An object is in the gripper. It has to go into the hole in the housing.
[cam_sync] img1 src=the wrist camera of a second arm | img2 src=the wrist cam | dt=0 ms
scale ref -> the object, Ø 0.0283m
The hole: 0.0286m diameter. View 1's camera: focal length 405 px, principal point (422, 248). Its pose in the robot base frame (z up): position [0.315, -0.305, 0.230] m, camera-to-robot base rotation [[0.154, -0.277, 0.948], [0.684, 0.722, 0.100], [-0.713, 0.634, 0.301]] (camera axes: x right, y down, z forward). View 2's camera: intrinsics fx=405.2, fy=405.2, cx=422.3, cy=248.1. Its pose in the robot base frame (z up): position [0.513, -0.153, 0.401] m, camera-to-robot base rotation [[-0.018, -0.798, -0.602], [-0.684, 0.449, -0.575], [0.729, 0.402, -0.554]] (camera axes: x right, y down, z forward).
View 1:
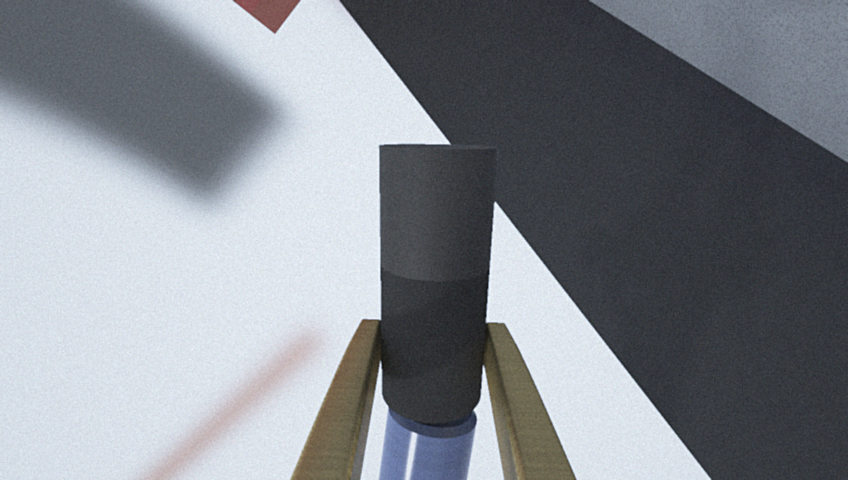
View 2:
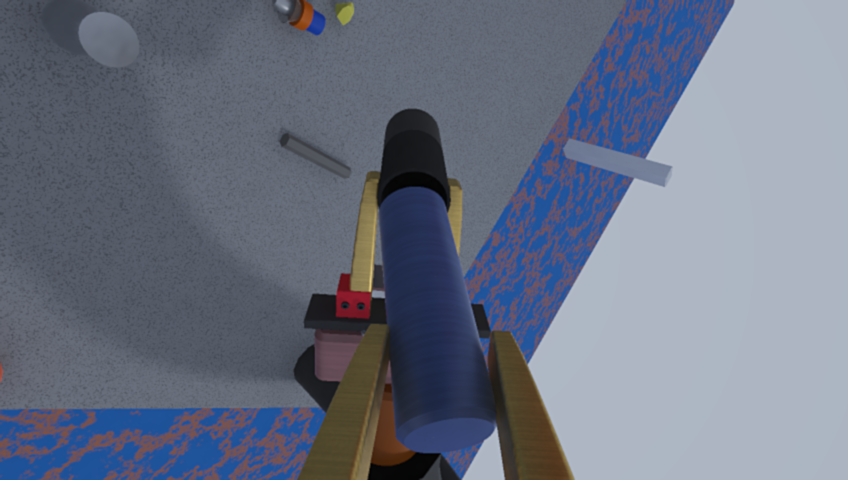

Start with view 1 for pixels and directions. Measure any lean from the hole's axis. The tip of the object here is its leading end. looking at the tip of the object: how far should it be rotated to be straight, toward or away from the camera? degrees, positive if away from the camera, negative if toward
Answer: -8°

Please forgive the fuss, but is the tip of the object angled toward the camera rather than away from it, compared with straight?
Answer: No

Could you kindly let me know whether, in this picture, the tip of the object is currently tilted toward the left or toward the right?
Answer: The tip is tilted toward the right.

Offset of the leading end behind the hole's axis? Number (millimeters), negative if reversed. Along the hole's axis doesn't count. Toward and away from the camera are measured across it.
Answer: -2
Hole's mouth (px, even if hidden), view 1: (431, 388)
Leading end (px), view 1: (433, 404)
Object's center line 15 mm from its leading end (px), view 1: (427, 448)
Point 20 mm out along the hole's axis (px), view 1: (429, 440)
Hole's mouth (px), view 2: (414, 201)
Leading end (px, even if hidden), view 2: (411, 210)
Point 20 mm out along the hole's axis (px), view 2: (414, 228)
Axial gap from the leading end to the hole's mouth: 4 mm
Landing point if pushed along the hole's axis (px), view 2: (411, 205)
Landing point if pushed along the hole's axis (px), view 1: (434, 392)
